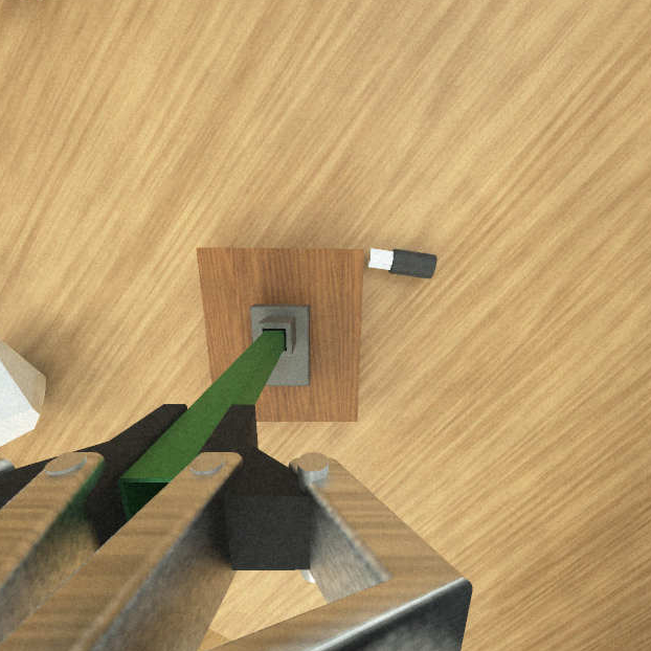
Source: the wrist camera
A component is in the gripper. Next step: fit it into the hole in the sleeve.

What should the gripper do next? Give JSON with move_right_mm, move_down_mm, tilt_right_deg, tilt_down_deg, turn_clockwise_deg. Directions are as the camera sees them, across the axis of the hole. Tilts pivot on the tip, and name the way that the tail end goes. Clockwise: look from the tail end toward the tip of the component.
{"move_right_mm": 0.0, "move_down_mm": 0.0, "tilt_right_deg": 0, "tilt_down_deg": 0, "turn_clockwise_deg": 0}
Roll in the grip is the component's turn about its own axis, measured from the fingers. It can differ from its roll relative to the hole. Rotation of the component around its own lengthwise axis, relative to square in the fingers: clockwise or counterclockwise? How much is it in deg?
0°
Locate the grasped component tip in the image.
(274, 340)
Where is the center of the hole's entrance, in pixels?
(274, 339)
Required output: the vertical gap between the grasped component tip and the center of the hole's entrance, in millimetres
0.8 mm
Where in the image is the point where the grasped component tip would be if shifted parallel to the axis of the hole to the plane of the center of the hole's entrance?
(274, 339)
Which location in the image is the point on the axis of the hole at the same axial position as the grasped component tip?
(274, 340)
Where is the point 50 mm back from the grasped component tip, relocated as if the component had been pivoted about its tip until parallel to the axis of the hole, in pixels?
(250, 372)
